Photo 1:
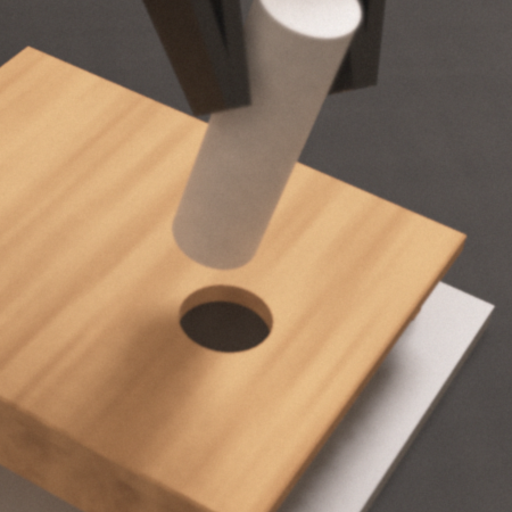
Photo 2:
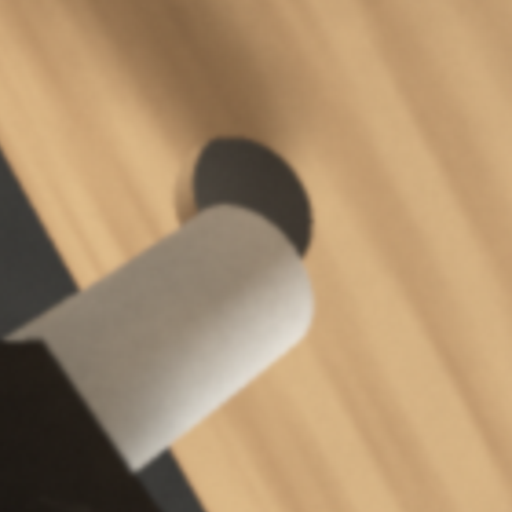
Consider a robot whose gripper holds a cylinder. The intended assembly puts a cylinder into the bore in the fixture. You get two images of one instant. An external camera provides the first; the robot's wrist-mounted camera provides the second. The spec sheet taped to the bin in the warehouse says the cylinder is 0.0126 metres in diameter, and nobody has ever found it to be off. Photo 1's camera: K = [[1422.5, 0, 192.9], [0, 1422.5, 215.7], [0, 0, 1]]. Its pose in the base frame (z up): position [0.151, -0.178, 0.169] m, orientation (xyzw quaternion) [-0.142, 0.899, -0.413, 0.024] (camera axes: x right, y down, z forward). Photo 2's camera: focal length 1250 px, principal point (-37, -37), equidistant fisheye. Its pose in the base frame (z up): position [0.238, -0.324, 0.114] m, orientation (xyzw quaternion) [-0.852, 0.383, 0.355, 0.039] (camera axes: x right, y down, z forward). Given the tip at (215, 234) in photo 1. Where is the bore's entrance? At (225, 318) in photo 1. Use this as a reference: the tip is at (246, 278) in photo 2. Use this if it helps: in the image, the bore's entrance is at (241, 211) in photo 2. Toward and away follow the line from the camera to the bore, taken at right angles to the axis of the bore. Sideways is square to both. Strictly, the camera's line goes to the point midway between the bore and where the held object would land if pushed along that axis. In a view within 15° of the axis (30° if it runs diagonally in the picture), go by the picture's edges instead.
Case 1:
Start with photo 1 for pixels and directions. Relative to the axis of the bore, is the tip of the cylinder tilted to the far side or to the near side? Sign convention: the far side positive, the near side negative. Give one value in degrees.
5.7
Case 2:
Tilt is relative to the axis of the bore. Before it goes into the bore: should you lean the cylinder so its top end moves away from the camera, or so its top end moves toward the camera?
away
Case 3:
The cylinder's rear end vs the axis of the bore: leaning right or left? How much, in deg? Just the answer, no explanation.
Right, 10.6°
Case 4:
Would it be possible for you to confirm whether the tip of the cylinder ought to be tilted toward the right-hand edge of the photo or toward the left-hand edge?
It ought to be tilted toward the right-hand edge.
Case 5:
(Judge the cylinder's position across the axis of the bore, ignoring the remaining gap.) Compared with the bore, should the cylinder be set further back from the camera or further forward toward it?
Further forward
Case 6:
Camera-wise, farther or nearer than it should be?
Farther
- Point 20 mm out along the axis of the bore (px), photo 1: (239, 212)
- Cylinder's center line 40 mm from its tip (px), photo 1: (301, 22)
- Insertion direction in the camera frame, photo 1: [-0.07, 0.75, 0.66]
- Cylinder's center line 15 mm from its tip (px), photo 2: (113, 375)
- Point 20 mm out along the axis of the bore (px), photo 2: (114, 309)
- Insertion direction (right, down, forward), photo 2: [0.63, -0.21, 0.75]
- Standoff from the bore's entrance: 10.7 mm
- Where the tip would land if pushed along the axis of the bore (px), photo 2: (305, 226)
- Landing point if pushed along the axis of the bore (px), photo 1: (209, 289)
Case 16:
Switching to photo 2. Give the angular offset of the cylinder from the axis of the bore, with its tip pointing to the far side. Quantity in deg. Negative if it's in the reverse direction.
-11.6
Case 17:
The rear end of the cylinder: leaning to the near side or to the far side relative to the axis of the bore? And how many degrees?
Far side, 11.6°
